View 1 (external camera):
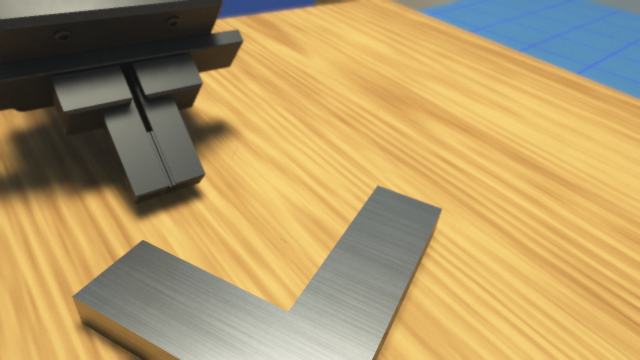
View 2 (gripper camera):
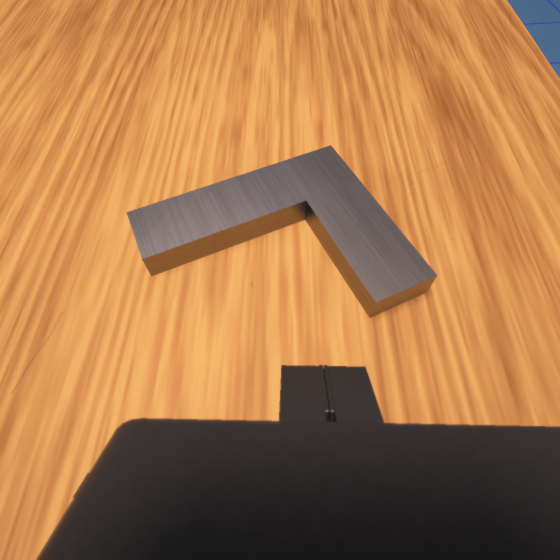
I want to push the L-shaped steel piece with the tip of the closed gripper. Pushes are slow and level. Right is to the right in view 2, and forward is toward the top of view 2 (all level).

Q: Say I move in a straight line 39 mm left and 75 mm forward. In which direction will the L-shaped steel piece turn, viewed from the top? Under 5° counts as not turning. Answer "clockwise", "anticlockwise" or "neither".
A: clockwise
